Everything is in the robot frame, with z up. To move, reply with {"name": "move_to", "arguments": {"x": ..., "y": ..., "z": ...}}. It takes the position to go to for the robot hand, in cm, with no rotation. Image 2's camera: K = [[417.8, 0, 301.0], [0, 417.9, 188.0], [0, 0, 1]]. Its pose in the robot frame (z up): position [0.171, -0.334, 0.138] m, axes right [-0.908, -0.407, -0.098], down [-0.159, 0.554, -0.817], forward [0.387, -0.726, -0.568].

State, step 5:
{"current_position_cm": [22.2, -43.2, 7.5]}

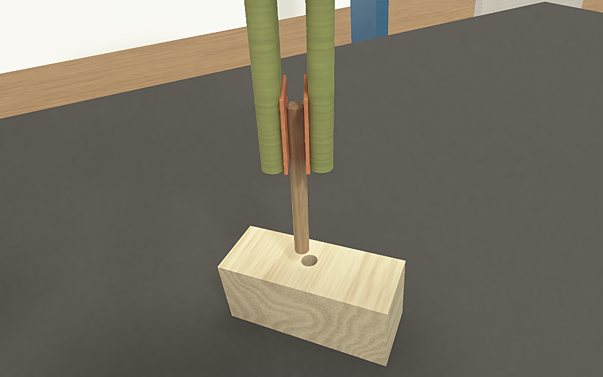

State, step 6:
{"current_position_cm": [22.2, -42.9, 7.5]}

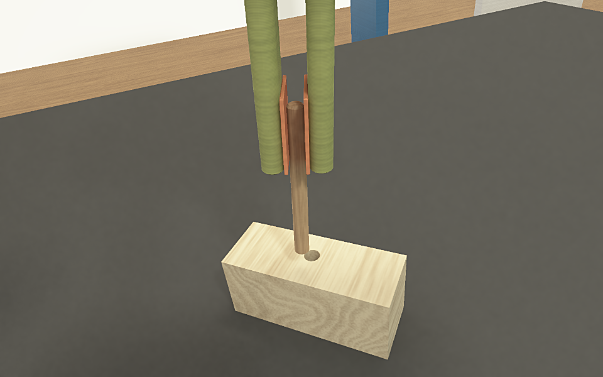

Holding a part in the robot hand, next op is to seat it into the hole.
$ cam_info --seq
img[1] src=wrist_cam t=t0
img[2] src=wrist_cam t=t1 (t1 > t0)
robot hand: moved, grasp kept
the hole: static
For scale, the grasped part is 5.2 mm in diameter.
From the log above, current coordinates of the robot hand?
[22.2, -42.9, 7.5]
